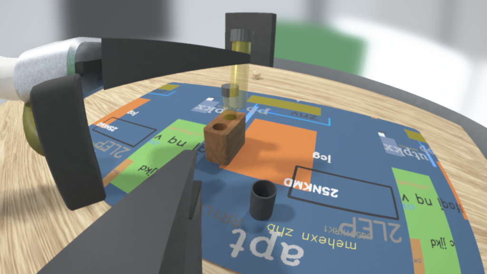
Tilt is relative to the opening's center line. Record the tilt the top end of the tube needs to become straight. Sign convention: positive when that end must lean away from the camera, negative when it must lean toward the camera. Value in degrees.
-8°
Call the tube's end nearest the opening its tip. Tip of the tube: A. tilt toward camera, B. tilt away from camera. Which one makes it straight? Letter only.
B
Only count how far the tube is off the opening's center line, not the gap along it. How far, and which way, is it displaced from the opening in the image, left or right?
17.5 mm right
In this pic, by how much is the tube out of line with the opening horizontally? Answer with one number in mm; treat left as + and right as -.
-17.5 mm
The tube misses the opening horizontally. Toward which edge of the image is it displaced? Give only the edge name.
right
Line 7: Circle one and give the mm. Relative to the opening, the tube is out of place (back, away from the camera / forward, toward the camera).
Forward, toward the camera, 19.6 mm
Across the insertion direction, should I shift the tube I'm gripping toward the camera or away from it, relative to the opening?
I should shift it away from the camera.
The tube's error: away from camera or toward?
Toward the camera.
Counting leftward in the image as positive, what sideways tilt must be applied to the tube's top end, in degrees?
3°
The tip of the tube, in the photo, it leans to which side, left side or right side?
left
